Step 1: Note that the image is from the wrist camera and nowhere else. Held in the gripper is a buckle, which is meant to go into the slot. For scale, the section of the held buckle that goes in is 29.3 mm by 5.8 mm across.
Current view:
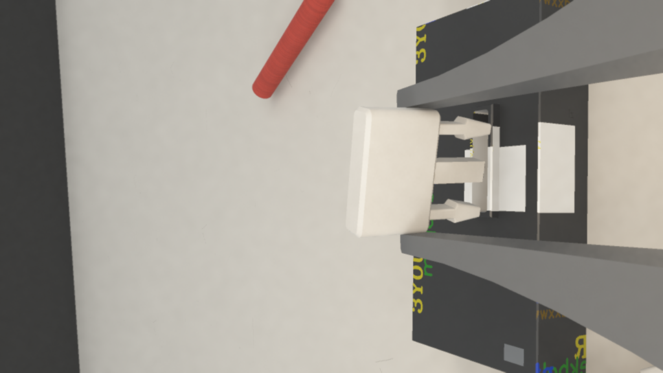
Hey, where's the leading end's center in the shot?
(478, 169)

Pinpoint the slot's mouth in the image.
(479, 161)

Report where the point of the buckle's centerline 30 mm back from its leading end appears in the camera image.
(385, 172)

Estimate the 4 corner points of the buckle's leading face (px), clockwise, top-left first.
(478, 121), (491, 124), (479, 217), (466, 211)

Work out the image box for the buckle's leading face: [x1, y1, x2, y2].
[466, 121, 491, 217]

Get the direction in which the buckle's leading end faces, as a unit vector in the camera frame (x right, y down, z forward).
[0.91, -0.03, 0.41]

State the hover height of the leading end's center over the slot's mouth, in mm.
5 mm

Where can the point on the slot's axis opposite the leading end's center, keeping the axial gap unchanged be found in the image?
(466, 160)

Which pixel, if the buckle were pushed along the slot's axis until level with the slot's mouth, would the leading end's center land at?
(492, 170)

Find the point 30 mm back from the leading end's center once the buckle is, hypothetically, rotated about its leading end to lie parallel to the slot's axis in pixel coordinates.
(391, 165)

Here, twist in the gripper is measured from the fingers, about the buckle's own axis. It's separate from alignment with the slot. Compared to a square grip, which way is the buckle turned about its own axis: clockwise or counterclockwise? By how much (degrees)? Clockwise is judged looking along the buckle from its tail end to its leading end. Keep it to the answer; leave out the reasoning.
clockwise, 14 degrees

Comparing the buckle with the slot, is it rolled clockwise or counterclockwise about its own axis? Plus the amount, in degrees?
clockwise, 14 degrees

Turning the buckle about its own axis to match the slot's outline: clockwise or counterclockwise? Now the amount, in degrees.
counterclockwise, 14 degrees

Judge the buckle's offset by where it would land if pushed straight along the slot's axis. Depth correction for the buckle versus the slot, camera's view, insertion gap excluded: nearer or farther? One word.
farther

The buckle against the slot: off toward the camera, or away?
toward the camera

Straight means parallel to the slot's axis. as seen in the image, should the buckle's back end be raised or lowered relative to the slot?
it should be raised.

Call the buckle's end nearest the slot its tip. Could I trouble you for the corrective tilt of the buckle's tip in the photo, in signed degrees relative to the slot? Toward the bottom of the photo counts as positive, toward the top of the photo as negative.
+4°

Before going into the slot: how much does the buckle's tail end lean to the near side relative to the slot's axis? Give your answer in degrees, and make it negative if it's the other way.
-6

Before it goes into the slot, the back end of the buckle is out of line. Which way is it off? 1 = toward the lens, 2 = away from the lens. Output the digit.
2

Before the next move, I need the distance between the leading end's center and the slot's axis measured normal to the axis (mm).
6 mm
